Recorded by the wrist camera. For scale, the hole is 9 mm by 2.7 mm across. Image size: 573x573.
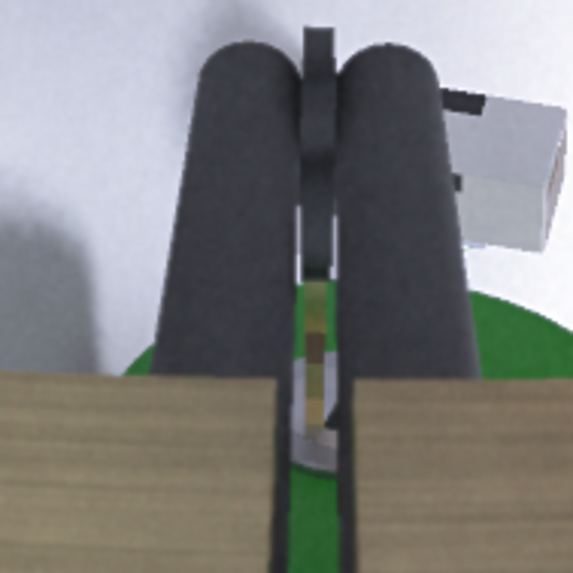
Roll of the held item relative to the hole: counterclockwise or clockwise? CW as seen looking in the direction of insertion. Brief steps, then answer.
Across its tip, its midline runs from (304, 424) to (323, 424)
Matched to the hole, that would run from (304, 422) to (323, 426)
So it's rolled about 18° counterclockwise
Final answer: Counterclockwise

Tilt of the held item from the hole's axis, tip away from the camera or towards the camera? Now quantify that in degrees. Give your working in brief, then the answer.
If it were straight, the held item would be seen about 49° from end-on
It's seen about 50° from end-on
Its tail end leans 50 - 49 = 1° away from the camera, so its tip points towards the camera
Final answer: Towards, 1°

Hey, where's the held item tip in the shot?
(313, 424)

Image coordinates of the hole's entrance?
(345, 406)

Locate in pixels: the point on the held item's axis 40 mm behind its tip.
(318, 111)

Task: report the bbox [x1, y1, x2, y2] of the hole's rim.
[321, 380, 368, 433]

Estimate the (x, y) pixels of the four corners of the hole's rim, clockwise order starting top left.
(346, 380), (368, 385), (345, 433), (321, 428)

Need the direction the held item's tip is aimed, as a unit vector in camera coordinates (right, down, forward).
[-0.02, 0.92, 0.40]

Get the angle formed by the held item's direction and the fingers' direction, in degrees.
91°

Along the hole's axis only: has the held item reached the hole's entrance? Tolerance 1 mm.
Yes

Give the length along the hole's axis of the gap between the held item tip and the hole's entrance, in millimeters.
0.2 mm

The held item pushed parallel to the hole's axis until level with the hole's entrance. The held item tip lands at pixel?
(313, 425)
